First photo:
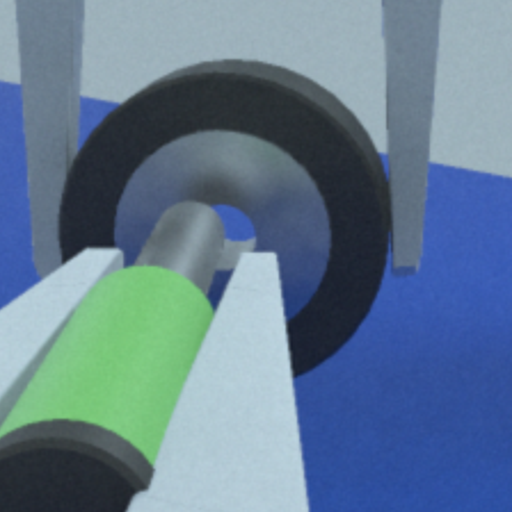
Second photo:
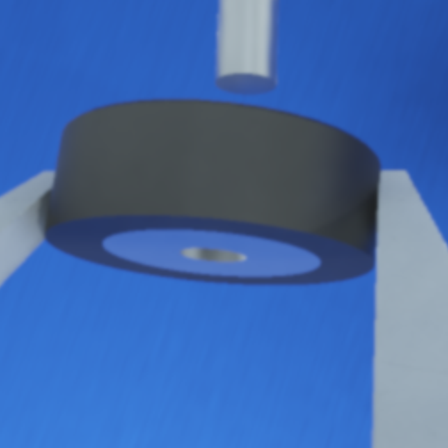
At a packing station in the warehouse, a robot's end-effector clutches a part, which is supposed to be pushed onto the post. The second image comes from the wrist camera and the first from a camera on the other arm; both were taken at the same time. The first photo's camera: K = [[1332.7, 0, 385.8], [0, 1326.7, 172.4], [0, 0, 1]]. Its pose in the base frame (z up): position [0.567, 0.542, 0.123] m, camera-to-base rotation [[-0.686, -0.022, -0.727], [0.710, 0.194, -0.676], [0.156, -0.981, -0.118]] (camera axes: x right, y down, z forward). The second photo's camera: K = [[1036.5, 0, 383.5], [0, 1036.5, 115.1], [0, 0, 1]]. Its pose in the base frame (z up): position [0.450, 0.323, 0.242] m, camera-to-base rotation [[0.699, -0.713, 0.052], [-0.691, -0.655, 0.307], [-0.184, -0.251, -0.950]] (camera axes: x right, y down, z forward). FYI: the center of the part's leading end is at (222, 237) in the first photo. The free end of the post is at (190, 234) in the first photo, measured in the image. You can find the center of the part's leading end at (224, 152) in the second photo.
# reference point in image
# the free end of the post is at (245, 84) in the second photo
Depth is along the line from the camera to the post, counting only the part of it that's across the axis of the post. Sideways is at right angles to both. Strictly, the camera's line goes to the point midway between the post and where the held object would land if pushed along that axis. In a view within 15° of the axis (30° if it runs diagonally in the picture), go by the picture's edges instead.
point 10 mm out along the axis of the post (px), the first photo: (198, 218)
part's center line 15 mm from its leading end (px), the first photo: (236, 214)
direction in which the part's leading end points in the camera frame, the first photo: [-0.03, 0.21, -0.98]
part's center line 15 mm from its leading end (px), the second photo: (214, 243)
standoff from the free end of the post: 10.5 mm
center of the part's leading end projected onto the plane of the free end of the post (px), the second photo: (227, 91)
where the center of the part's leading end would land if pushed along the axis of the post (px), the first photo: (215, 255)
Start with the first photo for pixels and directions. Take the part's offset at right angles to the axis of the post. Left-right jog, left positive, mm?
4.5 mm
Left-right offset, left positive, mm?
-4.5 mm
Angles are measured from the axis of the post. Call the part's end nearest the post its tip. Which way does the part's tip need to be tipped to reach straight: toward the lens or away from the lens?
Toward the lens, by 2°.
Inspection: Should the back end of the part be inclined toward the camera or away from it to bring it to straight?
The back end should be inclined 2° away from the camera.
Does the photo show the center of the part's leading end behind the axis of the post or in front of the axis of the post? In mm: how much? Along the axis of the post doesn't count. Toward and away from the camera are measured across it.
behind, 1.6 mm
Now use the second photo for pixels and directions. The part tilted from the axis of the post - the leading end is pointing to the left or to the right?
right
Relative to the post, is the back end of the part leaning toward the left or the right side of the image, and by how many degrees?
Toward the left side, 4 degrees
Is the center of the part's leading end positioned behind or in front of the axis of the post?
behind
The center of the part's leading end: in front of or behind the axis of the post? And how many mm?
behind, 3.7 mm
